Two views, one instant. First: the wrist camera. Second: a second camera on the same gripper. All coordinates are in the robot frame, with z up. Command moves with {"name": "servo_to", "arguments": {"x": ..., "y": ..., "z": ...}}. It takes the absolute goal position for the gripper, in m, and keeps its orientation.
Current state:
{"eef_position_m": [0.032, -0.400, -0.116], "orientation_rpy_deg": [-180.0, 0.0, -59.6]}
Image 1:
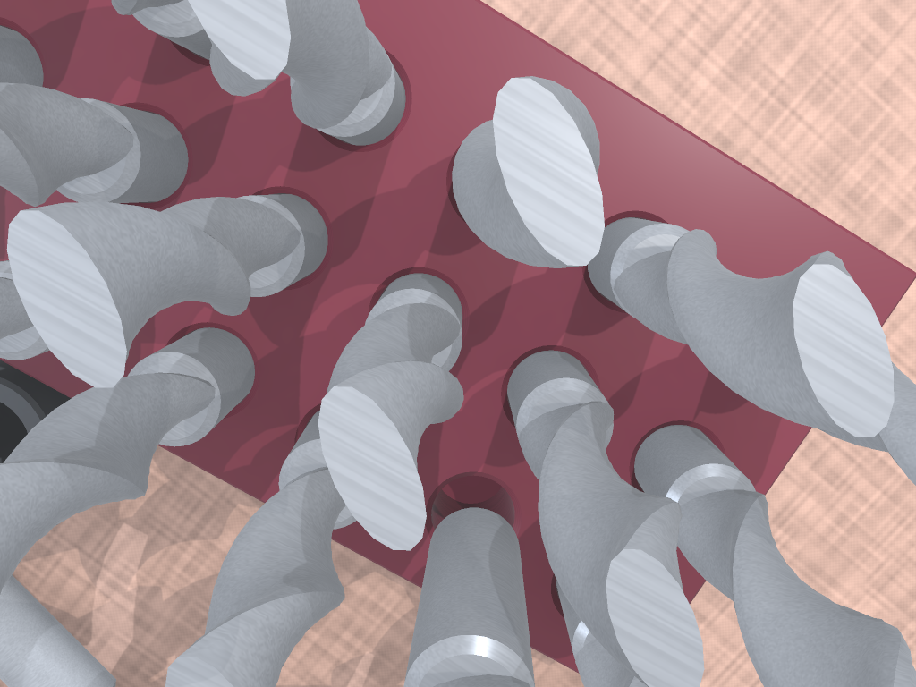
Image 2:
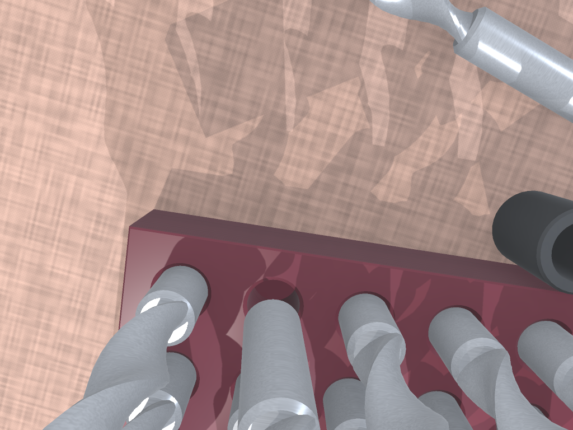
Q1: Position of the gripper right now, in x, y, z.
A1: [0.032, -0.400, -0.116]
